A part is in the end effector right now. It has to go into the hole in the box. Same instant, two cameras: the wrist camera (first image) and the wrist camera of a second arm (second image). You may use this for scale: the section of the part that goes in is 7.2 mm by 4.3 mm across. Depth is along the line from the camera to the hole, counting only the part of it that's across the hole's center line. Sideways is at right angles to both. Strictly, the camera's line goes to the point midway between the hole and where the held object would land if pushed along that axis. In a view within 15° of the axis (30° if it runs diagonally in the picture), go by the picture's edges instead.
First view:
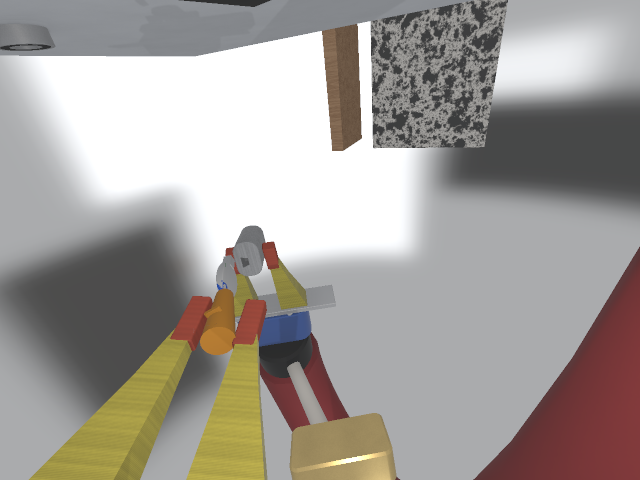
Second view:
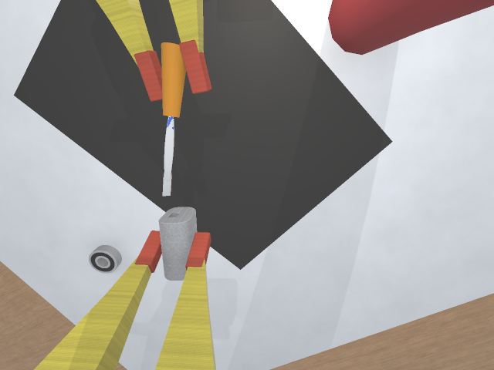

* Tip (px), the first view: [229, 259]
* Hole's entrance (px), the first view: [245, 262]
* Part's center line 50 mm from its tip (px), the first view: [223, 301]
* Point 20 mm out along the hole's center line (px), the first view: [240, 276]
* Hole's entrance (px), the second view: [174, 214]
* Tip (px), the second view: [166, 194]
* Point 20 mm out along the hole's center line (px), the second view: [171, 180]
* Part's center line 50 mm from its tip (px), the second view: [171, 106]
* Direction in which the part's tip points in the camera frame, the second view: [-0.14, 0.96, 0.25]
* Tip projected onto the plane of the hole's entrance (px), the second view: [168, 209]
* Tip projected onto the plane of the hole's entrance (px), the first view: [232, 252]

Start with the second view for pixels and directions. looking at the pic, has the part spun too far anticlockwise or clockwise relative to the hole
anticlockwise

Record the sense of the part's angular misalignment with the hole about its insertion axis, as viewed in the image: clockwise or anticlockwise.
anticlockwise

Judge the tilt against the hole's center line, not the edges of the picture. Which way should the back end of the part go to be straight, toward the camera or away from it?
Away from the camera, by 3°.

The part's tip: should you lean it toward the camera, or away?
toward

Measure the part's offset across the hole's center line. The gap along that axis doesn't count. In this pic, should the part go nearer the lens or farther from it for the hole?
Nearer

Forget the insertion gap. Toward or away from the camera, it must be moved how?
Toward the camera

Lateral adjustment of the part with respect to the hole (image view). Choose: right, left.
Right

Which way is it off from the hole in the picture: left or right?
Left

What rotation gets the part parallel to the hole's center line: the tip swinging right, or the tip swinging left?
Right
